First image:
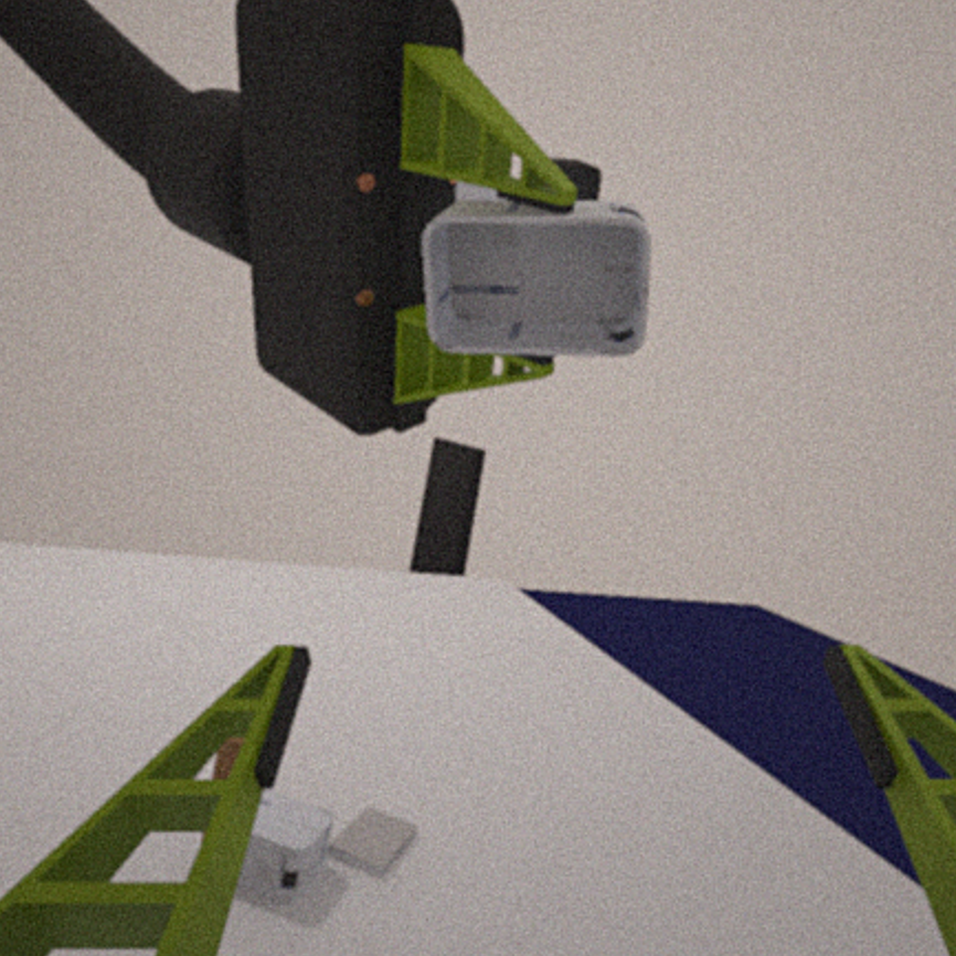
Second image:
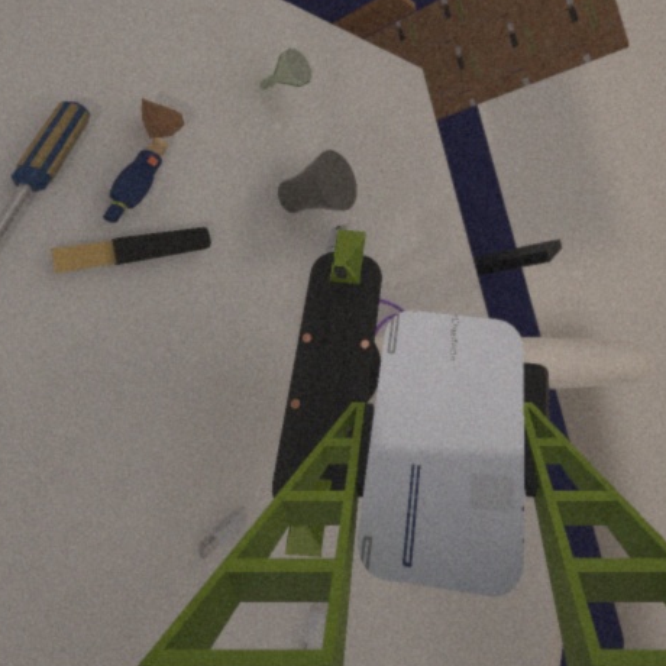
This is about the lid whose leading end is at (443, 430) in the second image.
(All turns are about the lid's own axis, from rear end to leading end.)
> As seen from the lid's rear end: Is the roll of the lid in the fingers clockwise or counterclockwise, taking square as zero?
clockwise
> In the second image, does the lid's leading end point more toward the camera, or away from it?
away
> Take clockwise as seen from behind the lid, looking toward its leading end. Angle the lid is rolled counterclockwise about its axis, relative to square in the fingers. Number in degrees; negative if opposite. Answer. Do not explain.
-6.3
